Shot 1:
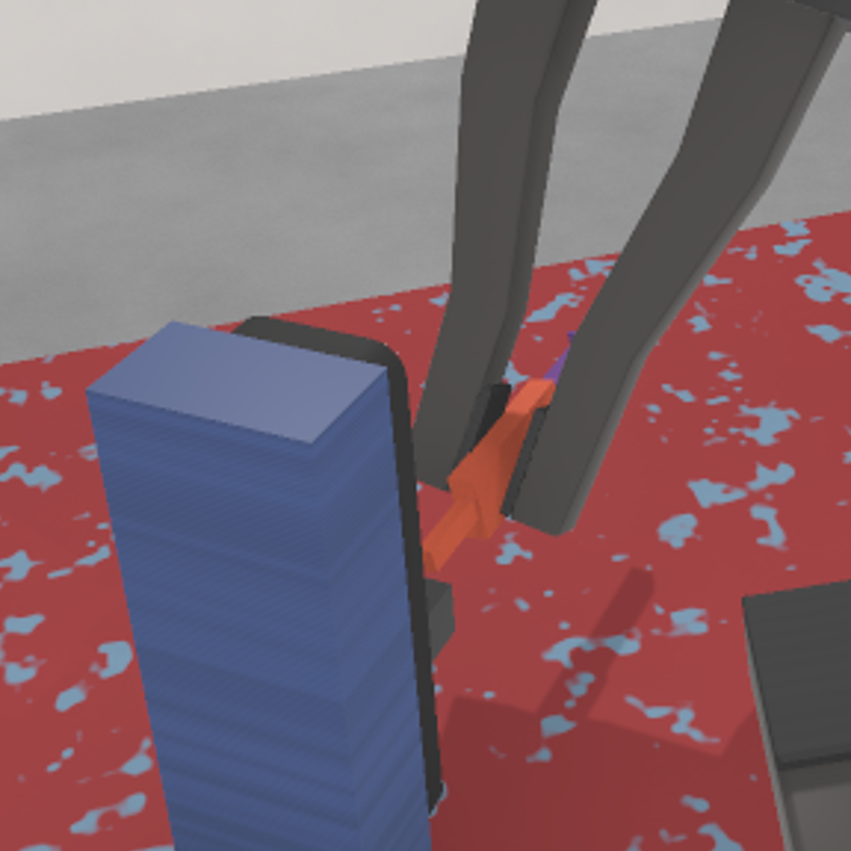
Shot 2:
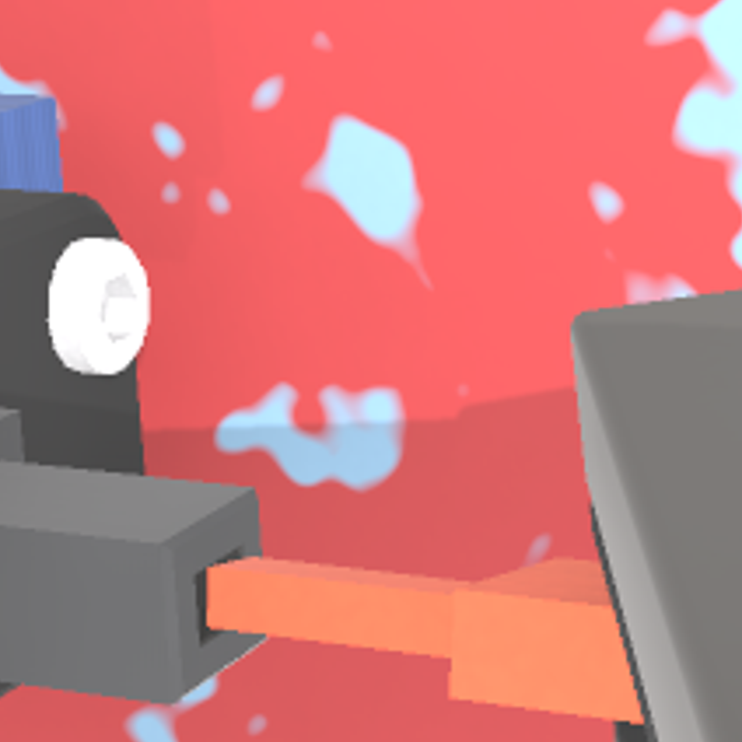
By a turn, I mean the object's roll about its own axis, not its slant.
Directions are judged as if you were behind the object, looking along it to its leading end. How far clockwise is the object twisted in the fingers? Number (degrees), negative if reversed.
22

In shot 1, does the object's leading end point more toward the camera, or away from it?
toward

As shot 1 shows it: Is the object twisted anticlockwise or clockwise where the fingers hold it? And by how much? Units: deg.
22 degrees anticlockwise

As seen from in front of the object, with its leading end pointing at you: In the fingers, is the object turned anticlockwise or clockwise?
anticlockwise
